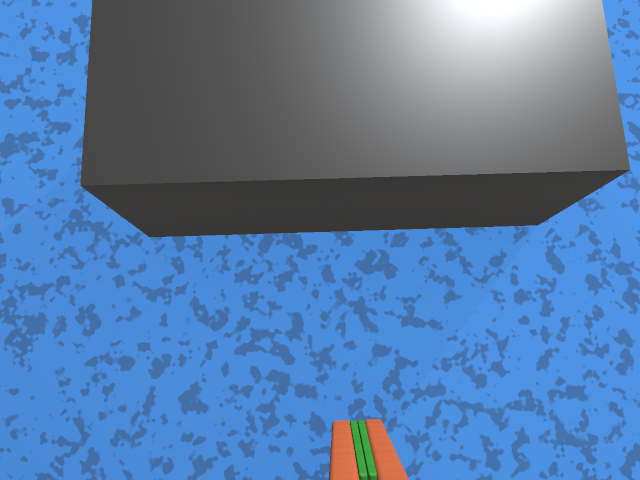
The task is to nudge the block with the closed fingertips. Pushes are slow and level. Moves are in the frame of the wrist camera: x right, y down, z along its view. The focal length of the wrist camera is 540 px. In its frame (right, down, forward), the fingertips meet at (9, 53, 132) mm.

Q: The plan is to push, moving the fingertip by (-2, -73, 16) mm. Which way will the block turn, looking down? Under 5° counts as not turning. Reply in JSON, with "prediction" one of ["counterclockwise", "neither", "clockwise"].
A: {"prediction": "neither"}

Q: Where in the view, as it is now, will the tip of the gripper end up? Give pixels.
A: (347, 166)

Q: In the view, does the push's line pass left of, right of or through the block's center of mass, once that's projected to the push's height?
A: Through it
